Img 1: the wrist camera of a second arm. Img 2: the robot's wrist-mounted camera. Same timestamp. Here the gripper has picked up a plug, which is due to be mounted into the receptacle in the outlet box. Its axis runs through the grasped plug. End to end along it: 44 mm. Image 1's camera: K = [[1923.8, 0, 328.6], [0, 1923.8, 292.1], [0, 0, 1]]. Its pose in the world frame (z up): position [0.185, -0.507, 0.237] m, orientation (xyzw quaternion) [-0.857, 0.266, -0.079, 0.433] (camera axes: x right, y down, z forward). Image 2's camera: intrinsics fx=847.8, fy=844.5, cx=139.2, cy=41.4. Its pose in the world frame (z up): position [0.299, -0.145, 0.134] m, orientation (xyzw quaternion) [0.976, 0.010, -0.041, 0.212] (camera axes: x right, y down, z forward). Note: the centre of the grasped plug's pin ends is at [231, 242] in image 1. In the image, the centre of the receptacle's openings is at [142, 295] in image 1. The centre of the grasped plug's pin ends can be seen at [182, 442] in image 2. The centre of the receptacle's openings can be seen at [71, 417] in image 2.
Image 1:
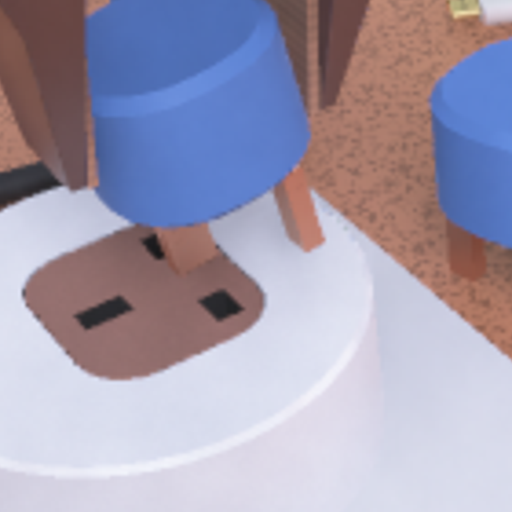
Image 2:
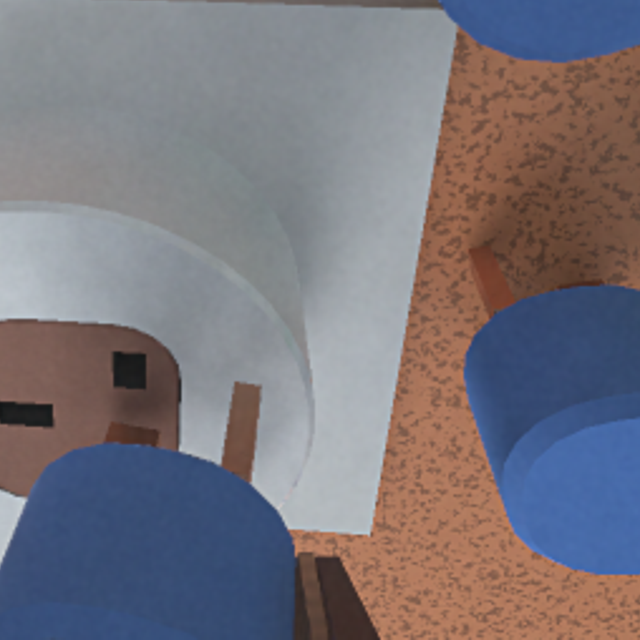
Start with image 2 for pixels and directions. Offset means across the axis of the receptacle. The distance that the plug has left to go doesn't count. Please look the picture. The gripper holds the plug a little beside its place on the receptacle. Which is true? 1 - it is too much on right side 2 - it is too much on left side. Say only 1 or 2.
1

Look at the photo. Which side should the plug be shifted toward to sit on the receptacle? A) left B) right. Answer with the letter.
A

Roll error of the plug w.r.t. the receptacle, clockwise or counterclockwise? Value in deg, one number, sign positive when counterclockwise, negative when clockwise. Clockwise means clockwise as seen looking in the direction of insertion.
0

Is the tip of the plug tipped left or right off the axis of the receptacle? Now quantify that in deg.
Right, 8°

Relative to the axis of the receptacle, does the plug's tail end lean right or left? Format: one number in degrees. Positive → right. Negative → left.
-8

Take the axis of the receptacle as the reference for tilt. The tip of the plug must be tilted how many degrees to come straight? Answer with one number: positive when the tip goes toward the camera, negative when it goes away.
+3°

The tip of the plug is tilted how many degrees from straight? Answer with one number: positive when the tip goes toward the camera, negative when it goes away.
-3°
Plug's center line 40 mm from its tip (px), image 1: [163, 53]
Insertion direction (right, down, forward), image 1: [0.09, 0.79, 0.61]
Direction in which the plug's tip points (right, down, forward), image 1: [0.24, 0.75, 0.61]
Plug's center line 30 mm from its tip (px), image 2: [140, 628]
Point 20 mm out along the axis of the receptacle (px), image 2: [48, 533]
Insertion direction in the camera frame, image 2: [0.08, -0.41, 0.91]
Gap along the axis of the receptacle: 3.0 mm
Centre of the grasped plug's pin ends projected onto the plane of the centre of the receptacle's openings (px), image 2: [183, 426]
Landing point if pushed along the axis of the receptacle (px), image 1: [233, 256]

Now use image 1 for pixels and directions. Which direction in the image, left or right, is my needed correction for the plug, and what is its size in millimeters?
Left, 16.8 mm

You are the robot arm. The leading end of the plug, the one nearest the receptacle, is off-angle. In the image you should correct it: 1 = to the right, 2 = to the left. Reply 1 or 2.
2

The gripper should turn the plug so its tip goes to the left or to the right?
So the tip goes to the left.
